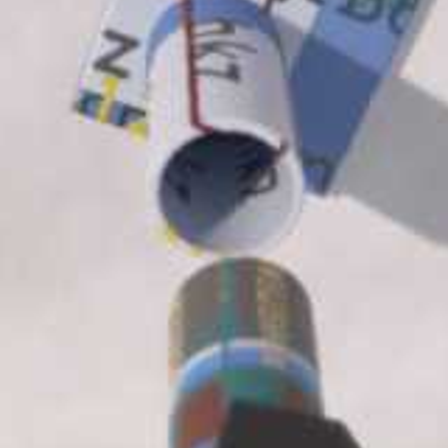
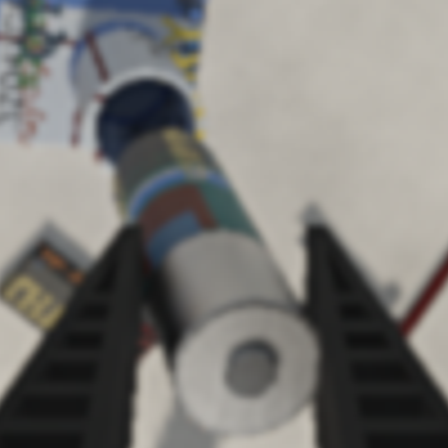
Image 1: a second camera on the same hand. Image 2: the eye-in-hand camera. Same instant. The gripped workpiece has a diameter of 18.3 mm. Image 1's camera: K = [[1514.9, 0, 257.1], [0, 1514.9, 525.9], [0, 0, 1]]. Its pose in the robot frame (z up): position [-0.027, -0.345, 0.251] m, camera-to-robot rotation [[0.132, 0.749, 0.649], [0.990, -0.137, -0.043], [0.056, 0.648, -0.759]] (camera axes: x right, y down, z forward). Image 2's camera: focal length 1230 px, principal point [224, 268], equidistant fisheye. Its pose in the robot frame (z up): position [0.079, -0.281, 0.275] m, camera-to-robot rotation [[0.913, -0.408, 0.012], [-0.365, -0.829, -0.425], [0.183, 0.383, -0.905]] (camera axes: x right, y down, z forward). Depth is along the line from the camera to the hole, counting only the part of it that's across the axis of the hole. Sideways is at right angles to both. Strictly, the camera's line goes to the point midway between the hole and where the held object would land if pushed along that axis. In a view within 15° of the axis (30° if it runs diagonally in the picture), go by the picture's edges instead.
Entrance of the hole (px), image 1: [226, 193]
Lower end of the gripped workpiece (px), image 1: [241, 317]
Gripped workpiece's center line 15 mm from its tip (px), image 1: [245, 385]
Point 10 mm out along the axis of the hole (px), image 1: [229, 227]
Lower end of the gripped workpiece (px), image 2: [166, 182]
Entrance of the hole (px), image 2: [145, 127]
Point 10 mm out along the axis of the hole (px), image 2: [152, 142]
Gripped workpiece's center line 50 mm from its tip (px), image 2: [225, 315]
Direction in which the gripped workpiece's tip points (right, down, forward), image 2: [-0.19, -0.40, 0.90]
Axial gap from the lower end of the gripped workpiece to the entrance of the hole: 34.3 mm
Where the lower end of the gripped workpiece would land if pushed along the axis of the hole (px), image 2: [141, 125]
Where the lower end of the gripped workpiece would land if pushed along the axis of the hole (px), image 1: [230, 189]

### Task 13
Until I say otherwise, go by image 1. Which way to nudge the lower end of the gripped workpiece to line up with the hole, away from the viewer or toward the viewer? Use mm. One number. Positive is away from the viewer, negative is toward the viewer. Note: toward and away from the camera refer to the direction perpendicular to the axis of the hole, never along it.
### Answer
+0.6

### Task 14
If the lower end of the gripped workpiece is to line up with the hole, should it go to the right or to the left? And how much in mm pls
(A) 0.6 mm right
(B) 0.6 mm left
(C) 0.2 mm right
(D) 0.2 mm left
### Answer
B

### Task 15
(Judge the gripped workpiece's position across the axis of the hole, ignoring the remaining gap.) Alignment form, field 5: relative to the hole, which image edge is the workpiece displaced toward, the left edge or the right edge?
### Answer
Right edge
